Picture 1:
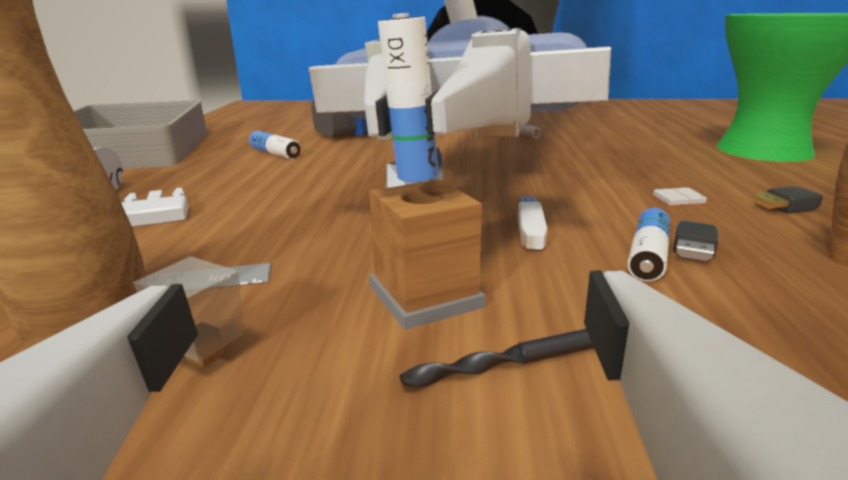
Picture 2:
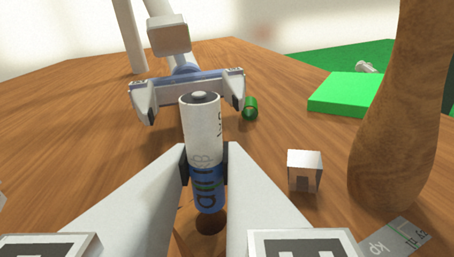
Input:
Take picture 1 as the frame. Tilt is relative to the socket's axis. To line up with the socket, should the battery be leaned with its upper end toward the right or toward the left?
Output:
Its upper end should be leaned toward the right.

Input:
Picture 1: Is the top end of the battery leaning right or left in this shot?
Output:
Left.

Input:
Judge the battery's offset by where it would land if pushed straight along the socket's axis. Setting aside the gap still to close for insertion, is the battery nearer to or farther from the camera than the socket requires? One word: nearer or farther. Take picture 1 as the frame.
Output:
nearer

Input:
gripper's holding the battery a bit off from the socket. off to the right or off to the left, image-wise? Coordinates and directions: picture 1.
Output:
to the left
